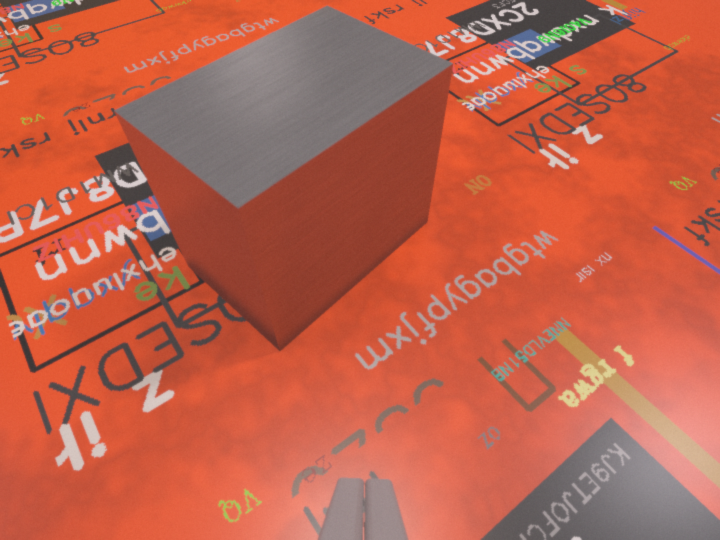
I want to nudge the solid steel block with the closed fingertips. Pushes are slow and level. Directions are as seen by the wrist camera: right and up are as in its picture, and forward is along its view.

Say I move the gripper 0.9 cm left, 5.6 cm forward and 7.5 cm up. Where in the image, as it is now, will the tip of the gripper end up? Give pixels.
(336, 205)

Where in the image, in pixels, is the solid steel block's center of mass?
(303, 178)

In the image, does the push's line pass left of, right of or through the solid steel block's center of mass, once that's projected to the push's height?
Right of it

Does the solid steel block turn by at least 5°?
Yes.

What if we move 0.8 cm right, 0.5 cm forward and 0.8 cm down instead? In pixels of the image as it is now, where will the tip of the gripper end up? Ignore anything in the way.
(396, 524)

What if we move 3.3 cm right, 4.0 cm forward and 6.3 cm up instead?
(467, 236)

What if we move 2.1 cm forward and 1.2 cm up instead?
(363, 417)

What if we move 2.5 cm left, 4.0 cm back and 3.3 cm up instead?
(198, 402)
